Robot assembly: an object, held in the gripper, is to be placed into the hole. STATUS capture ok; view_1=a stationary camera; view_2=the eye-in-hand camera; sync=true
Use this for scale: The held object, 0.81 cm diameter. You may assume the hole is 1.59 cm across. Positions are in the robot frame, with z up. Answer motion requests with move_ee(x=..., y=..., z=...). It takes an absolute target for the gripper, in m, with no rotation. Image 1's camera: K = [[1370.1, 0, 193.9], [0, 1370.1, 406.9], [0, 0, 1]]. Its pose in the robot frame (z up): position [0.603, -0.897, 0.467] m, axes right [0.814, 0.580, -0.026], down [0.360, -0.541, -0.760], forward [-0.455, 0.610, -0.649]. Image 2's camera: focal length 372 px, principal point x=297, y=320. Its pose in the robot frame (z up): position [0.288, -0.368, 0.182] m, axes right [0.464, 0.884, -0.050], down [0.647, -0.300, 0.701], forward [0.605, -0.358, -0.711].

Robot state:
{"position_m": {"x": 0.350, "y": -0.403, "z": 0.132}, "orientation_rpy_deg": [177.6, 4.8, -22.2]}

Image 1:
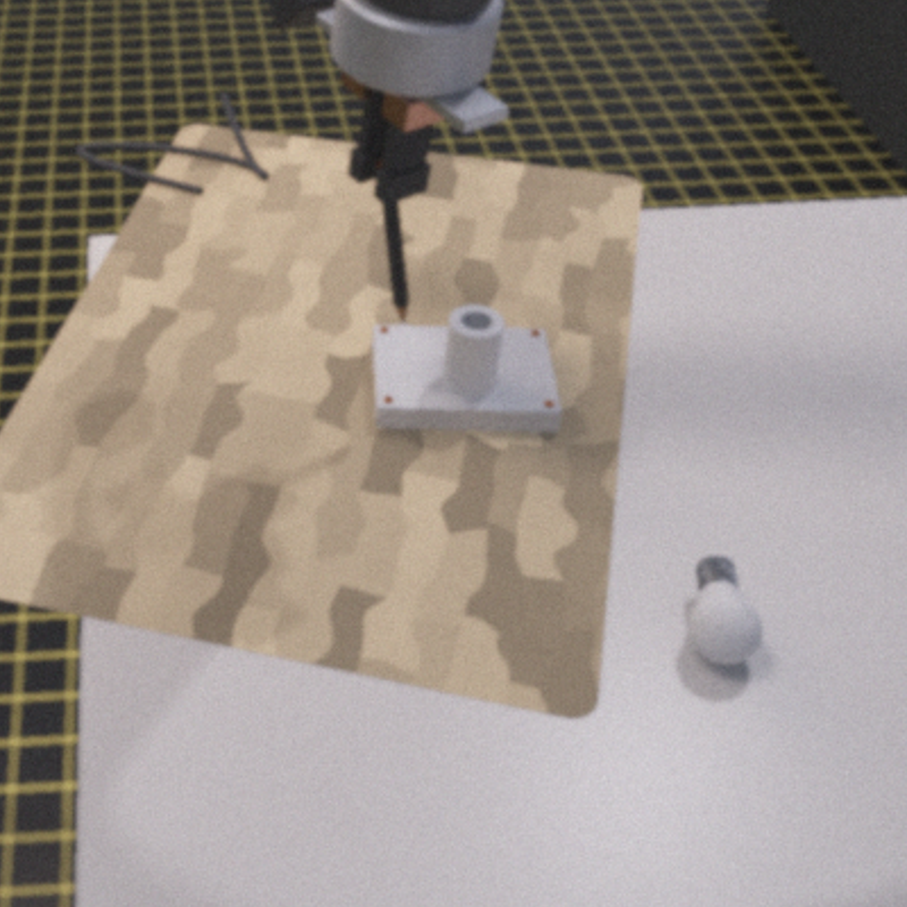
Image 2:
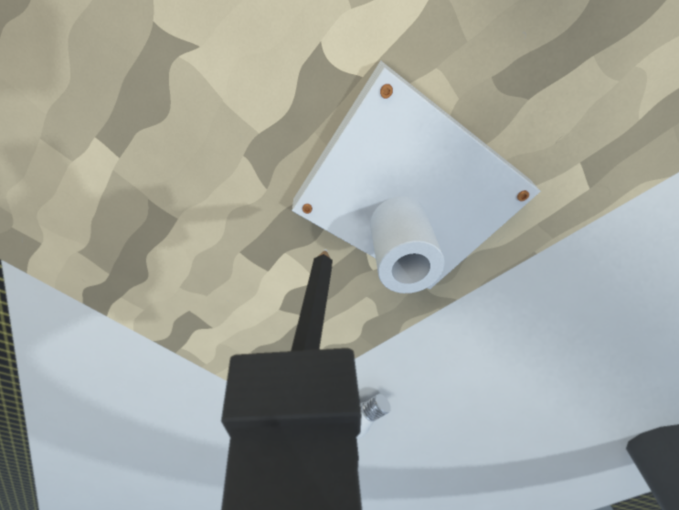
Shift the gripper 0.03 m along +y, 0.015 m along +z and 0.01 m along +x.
move_ee(x=0.360, y=-0.373, z=0.147)

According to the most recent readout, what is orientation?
[177.6, 4.8, -22.2]
